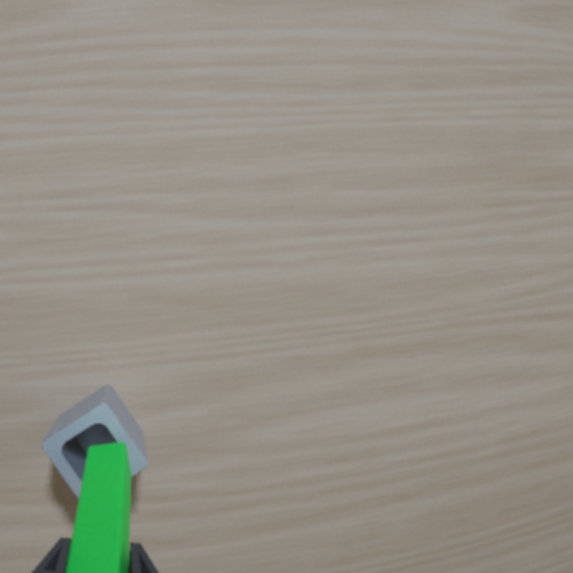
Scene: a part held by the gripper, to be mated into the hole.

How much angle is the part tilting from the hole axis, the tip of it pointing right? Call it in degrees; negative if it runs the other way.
1
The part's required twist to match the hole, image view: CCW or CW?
CCW
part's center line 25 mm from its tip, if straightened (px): (108, 477)
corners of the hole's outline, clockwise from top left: (56, 447), (101, 418), (131, 461), (87, 489)
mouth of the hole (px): (94, 454)
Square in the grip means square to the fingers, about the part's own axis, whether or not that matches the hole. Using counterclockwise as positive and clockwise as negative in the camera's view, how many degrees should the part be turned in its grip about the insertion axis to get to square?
-14°
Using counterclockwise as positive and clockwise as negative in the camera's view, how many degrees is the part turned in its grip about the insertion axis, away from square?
+14°
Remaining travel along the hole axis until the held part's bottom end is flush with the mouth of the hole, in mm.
Can't tell exactly when looking along the axis: about 0 to 14 mm. A look from the side would help.
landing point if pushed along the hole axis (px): (109, 459)
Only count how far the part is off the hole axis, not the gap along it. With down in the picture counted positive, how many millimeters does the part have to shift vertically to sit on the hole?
-2 mm
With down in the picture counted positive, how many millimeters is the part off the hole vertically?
2 mm
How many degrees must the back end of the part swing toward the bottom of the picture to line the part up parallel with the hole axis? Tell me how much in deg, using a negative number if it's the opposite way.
-12
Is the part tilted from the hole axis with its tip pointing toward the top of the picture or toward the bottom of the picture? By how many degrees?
12° up
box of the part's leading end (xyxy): [87, 441, 131, 479]
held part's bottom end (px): (109, 460)
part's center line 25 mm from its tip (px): (106, 491)
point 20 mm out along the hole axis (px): (91, 467)
